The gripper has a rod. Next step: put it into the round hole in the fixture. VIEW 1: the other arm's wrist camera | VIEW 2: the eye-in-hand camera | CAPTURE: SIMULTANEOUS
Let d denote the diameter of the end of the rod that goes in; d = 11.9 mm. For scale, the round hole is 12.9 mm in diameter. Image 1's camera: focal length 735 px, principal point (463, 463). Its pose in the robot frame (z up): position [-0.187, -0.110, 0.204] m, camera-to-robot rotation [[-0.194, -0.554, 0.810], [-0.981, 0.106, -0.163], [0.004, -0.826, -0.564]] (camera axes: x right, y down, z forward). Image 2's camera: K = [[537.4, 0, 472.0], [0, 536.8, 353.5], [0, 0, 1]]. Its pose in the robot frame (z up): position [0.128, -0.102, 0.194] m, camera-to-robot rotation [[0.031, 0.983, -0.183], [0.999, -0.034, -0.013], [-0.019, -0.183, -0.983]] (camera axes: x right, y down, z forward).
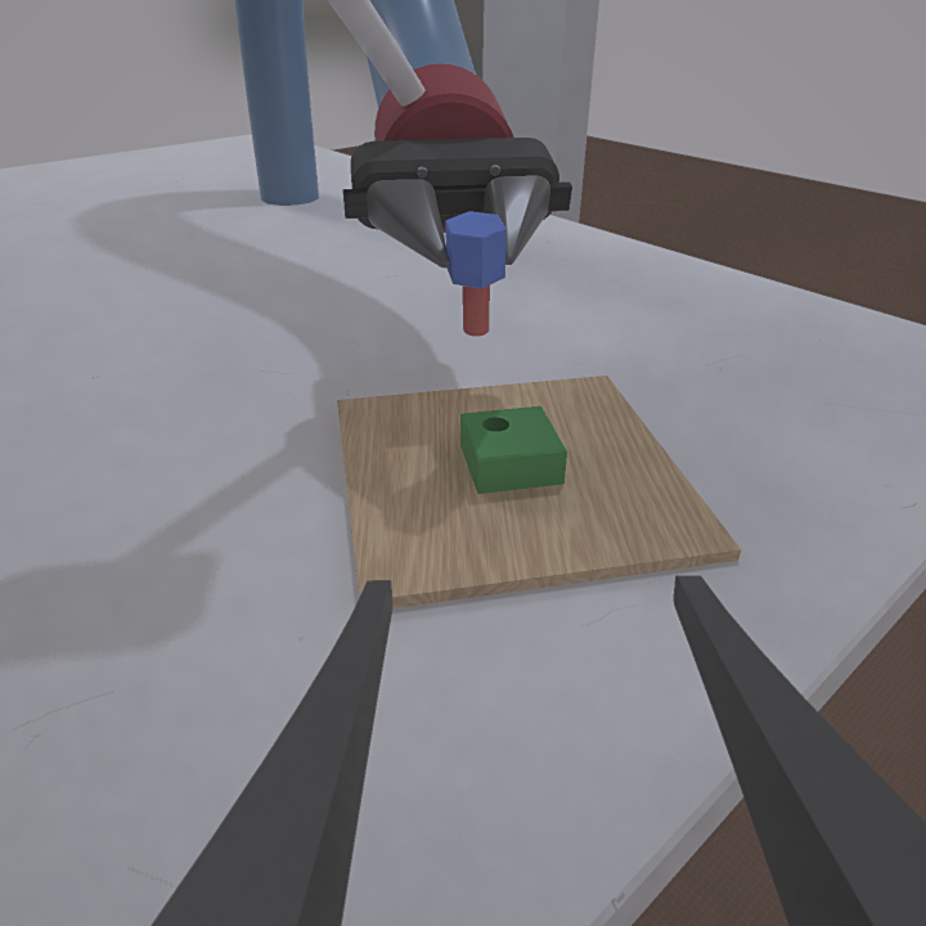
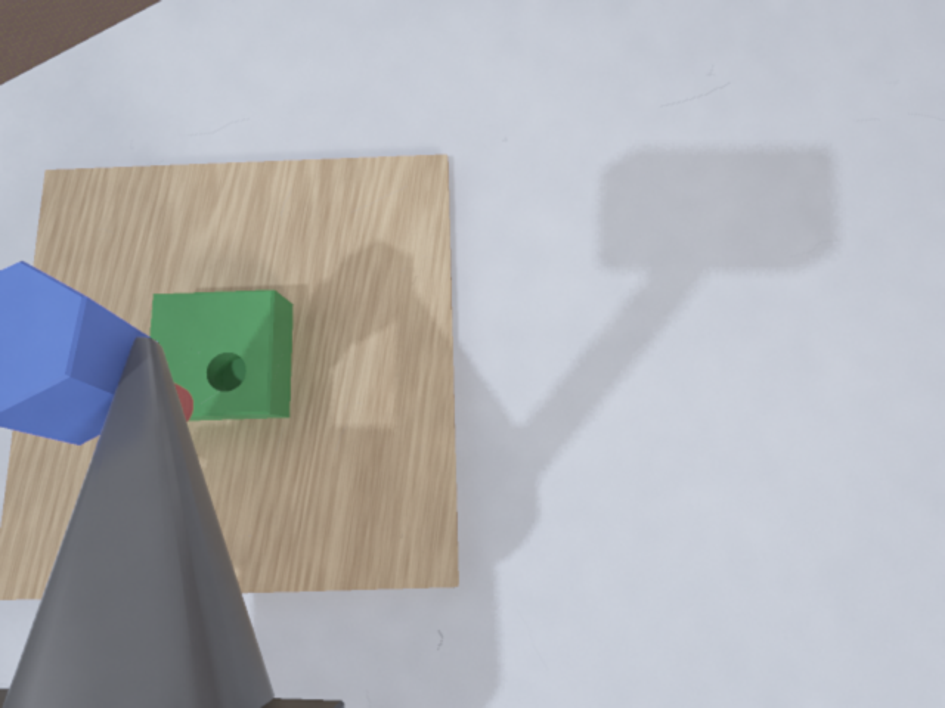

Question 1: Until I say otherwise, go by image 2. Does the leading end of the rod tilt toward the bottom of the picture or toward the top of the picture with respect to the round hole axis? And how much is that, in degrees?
down, 8°

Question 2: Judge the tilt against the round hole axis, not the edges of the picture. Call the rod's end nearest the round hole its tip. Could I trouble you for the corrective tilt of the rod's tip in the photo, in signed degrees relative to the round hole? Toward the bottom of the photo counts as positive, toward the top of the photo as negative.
-8°
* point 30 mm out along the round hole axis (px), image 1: (497, 366)
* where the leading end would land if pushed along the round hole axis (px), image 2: (244, 419)
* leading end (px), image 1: (476, 329)
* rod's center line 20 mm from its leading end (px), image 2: (118, 387)

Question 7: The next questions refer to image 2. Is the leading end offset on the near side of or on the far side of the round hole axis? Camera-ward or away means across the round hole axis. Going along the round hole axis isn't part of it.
near side
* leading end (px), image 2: (168, 409)
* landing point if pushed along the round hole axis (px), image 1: (475, 409)
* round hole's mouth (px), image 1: (495, 424)
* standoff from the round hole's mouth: 42 mm
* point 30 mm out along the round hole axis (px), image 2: (173, 354)
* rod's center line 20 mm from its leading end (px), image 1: (476, 289)
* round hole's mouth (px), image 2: (226, 371)

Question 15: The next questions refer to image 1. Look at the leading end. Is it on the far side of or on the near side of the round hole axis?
far side

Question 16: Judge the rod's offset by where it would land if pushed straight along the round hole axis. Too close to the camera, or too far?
Too far.
